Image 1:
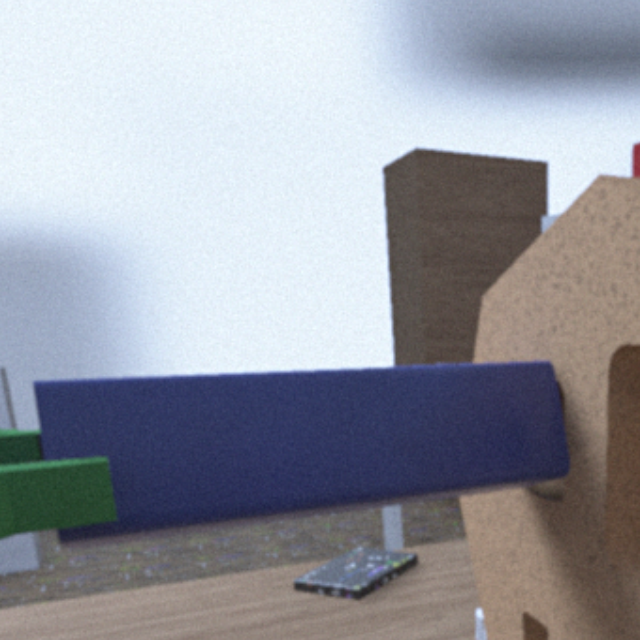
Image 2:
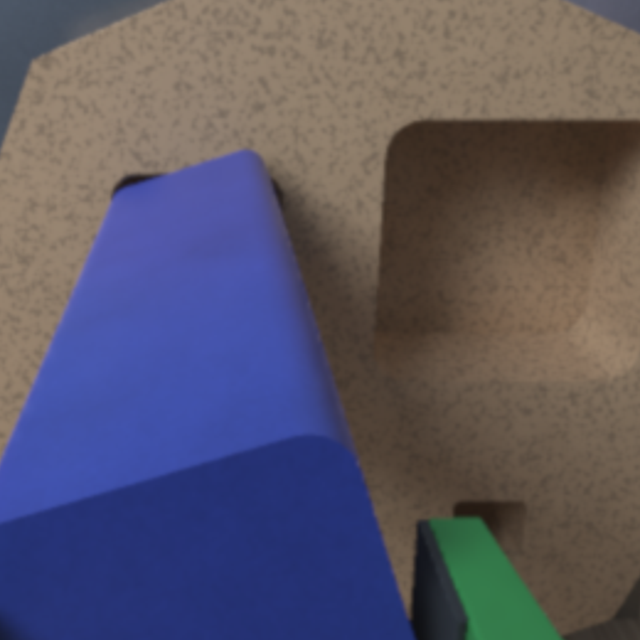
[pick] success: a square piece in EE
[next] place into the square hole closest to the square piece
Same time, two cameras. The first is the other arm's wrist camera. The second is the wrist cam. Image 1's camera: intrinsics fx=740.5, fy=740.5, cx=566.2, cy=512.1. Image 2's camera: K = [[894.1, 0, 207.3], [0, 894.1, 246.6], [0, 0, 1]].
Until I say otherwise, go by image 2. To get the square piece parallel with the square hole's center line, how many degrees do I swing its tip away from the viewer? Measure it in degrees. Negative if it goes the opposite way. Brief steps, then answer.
If it were straight, the square piece would be seen about 17° from end-on
It's seen about 17° from end-on
Its rear end leans 17 - 17 = 0°
Final answer: 0
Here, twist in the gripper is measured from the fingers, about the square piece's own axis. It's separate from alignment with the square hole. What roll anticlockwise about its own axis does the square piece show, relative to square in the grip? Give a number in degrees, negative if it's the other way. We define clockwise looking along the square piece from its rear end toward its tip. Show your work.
Across its tip, its midline runs from (132, 267) to (283, 219)
Square in the fingers, that would run from (127, 243) to (286, 243)
So it's rolled about 18° anticlockwise
Final answer: 18
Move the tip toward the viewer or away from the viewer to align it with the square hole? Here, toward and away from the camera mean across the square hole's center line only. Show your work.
Image 2: tip at (207, 243), square hole at (197, 256)
Image 1: tip at (534, 427), square hole at (533, 436)
Let g be the gap along the axis, d the offset away from image 2's camera, and s the offset to the right in image 2
s ≈ 2.4 mm
In image 2 it looks -3.3 mm out along the axis: 0.3 g + 0.95 d - 0.02 s = -3.3
In image 1 it looks -0.8 mm out along the axis: 0.88 g + 0.1 d - 0.47 s = -0.8
Solving: g = 0.8 mm, d = -3.7 mm
Final answer: away
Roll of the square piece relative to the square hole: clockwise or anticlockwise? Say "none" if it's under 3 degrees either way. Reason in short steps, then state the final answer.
Across its tip, its midline runs from (132, 267) to (283, 219)
Matched to the square hole, that would run from (127, 243) to (286, 243)
So it's rolled about 18° anticlockwise
Final answer: anticlockwise
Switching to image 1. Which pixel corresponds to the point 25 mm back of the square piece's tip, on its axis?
(469, 433)
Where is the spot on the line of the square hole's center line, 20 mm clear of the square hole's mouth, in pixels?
(482, 441)
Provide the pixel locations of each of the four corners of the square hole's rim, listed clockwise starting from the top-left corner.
(506, 374), (563, 383), (563, 504), (508, 480)
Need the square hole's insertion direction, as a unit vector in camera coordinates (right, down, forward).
[0.85, -0.14, 0.51]
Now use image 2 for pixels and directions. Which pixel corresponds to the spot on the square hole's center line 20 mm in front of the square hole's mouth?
(196, 282)
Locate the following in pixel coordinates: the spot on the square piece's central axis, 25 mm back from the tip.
(207, 275)
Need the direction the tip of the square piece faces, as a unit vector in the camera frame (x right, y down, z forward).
[0.00, -0.29, 0.96]
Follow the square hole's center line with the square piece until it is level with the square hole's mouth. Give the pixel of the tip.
(207, 242)
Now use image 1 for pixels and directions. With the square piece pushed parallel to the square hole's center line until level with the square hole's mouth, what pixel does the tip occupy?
(536, 427)
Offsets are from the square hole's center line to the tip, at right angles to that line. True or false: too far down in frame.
False
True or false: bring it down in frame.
True
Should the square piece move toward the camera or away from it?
away
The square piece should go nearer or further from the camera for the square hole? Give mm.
Further, 3.1 mm.
